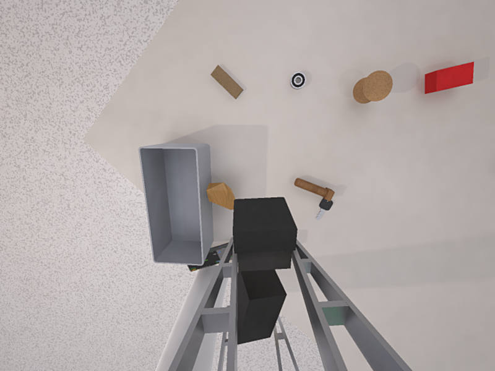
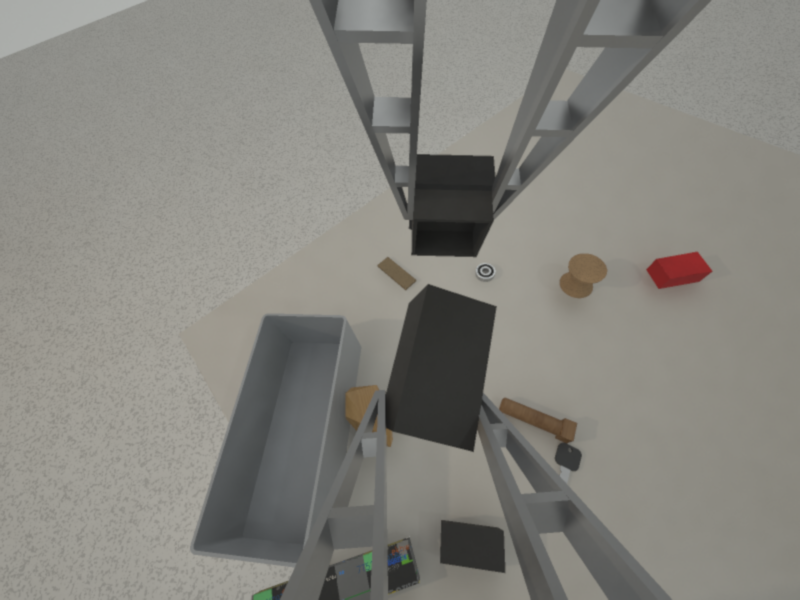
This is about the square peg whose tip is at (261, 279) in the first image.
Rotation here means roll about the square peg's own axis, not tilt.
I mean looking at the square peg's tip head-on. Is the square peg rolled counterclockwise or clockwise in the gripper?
counterclockwise
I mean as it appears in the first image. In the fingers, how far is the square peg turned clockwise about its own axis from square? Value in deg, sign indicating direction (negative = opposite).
-14
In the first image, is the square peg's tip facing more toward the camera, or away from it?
toward
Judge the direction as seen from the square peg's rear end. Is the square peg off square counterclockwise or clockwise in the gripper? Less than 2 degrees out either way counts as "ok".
clockwise
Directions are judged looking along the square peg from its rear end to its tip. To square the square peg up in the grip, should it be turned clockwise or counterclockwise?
counterclockwise
